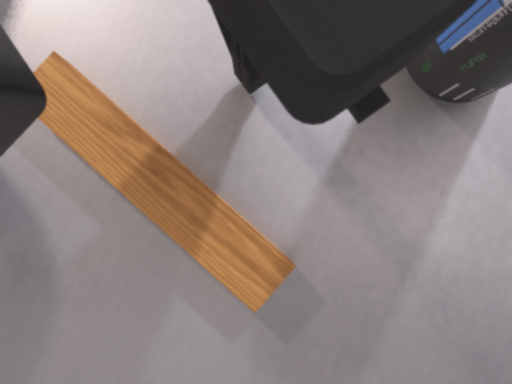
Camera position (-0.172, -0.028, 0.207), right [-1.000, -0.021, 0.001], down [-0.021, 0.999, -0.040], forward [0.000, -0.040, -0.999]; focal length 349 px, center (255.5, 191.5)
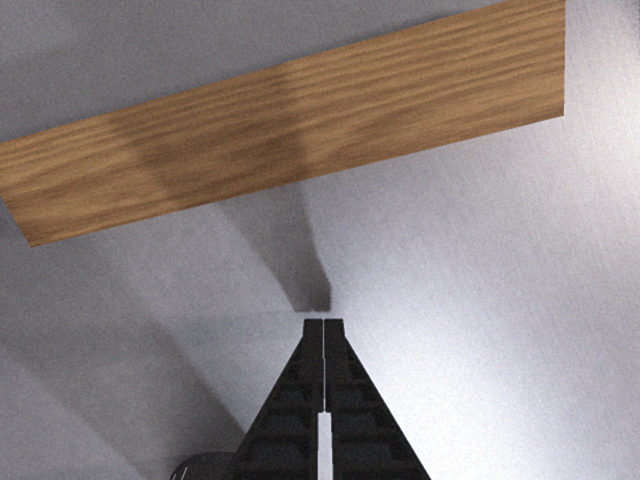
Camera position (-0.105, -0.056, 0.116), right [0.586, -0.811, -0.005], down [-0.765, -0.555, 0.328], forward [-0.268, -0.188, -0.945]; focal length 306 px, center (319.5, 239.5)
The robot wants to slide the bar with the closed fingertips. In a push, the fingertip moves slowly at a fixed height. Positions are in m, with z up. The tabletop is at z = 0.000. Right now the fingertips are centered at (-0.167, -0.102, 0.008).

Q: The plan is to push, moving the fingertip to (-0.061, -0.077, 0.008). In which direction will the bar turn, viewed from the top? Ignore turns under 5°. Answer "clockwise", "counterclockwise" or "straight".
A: counterclockwise

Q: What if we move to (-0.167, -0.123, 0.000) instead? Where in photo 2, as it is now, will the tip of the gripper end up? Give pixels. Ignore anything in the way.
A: (360, 344)

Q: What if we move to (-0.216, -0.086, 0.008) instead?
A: (231, 387)
